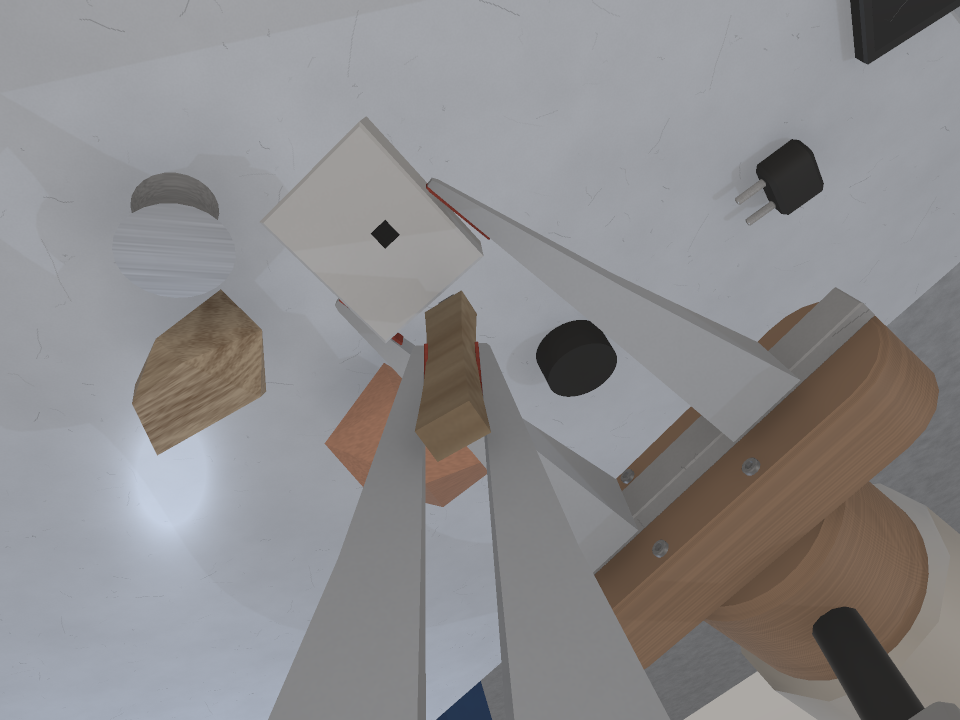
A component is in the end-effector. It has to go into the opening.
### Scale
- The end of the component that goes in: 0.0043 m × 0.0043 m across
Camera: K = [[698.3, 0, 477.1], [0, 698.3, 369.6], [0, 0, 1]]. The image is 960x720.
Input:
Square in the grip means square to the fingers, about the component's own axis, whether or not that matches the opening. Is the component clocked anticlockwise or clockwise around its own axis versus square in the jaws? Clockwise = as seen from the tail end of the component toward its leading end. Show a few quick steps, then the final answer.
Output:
Across its leading end, its midline runs from (443, 309) to (458, 300)
Square in the fingers, that would run from (441, 305) to (459, 304)
So it's rolled about 30° anticlockwise
So: Anticlockwise

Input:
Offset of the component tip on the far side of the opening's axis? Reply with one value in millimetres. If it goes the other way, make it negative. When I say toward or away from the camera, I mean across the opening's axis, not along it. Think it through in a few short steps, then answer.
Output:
Leading end at (450, 305), opening at (385, 234)
Gap along the axis ≈ 0.2 mm
Pushed straight in, it lands at (450, 304)
Its miss has a component of 62.0 px further from the camera
Scale that way ≈ 4.03 px/mm
Offset = 62.0 / 4.03 = 15.4 mm
So: 15.4

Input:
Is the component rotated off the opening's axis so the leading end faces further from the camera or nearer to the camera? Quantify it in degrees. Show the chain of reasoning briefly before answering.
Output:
Leading end at (450, 305)
50 mm back along its center line: (452, 394)
If it were straight, that would be at (453, 393)
The difference has a component of 1.3 px further from the camera
At about 5.0 px/mm, that's 1.3 / 5.0 = 0.3 mm
Its tail end leans asin(0.3 / 50) = 0° that way
So: 0°

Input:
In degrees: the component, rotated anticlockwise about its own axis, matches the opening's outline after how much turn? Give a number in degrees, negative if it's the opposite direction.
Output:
10
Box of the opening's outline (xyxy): [370, 219, 400, 248]
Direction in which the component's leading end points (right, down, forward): [-0.04, -0.41, 0.91]
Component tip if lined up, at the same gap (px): (385, 234)
